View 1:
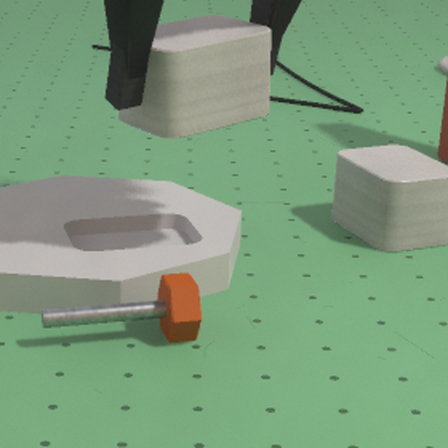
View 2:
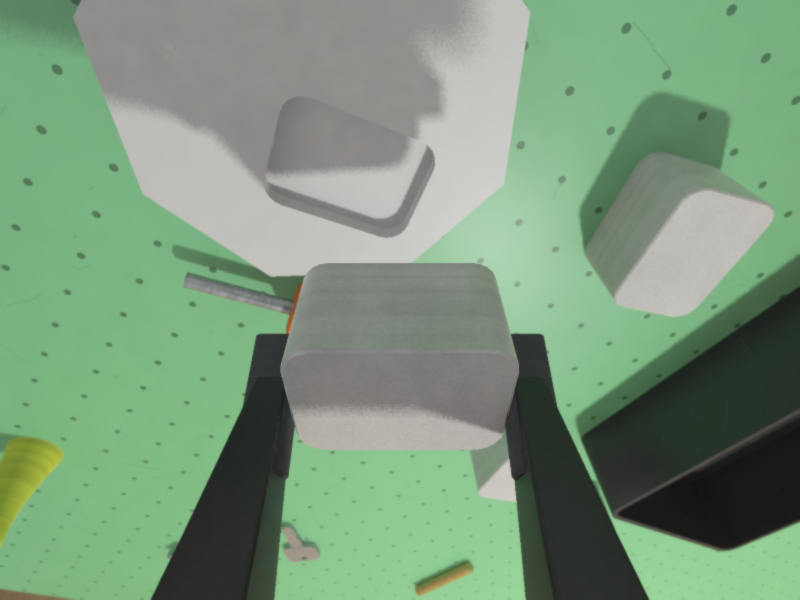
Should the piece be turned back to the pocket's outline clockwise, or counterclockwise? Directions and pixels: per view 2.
clockwise
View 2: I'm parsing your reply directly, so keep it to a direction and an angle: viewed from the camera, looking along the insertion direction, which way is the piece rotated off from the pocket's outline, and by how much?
counterclockwise 22°
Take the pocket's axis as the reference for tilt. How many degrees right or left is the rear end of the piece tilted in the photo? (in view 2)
3° left.
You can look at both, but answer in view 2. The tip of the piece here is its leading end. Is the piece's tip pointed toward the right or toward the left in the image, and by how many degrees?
Toward the right, 3°
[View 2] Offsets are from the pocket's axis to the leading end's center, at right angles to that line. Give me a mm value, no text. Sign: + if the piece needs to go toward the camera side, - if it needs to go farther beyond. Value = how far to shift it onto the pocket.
17
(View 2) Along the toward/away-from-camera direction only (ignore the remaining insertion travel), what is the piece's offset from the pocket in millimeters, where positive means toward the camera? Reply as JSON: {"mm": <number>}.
{"mm": -17}
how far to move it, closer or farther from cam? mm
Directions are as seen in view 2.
closer, 17 mm
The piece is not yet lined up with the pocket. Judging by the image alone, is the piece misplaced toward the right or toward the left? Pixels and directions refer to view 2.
Toward the right
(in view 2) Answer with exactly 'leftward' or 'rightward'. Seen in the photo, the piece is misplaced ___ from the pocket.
rightward
